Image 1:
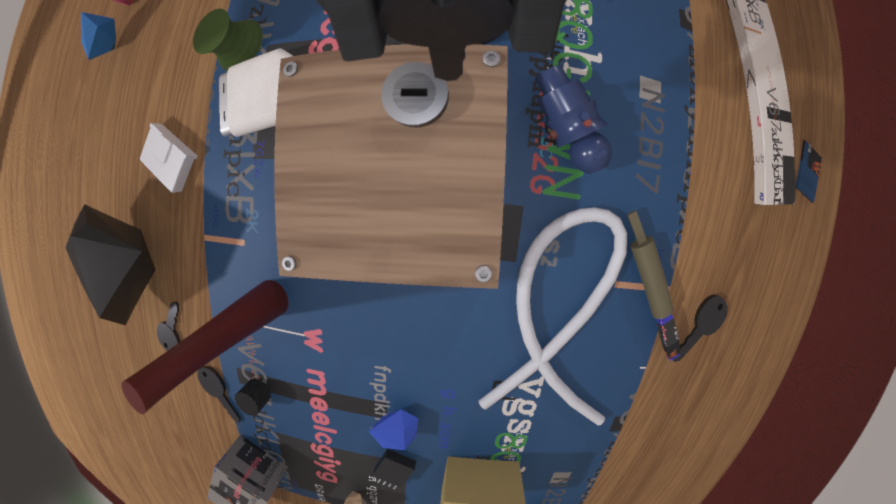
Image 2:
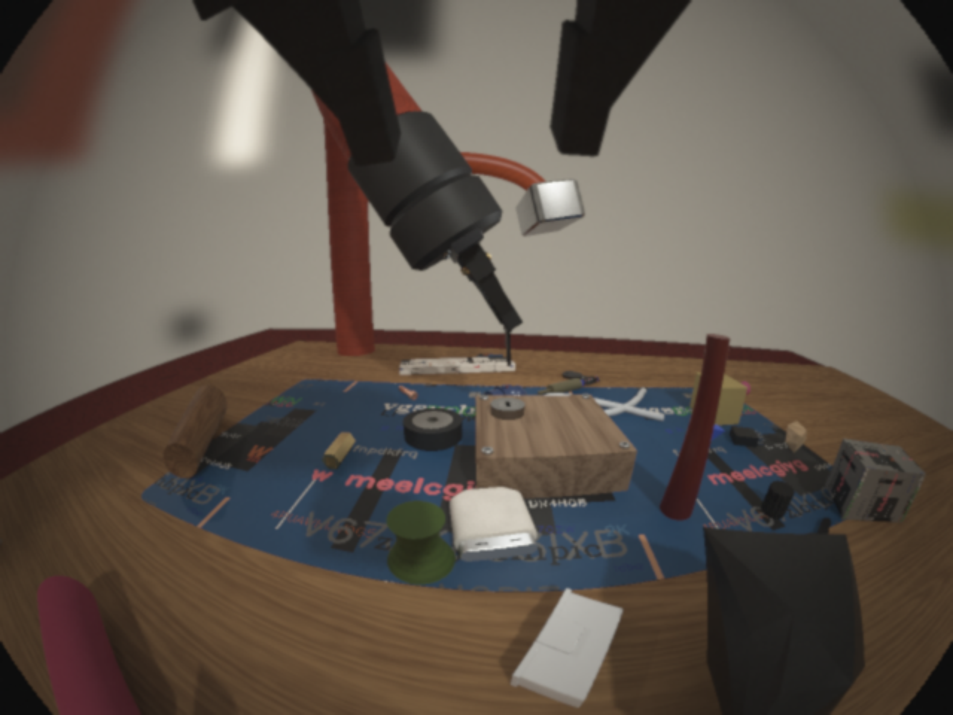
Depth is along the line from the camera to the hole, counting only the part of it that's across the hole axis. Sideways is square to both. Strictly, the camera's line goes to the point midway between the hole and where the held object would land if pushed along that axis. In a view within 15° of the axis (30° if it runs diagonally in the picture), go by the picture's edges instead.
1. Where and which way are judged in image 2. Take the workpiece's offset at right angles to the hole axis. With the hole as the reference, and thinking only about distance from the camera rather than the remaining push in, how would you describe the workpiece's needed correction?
Closer to the camera

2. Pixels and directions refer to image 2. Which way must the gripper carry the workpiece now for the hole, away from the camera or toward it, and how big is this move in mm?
Toward the camera, 12.9 mm.

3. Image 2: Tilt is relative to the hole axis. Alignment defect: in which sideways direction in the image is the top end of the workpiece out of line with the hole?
Left

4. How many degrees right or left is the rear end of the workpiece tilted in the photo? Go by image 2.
4° left.
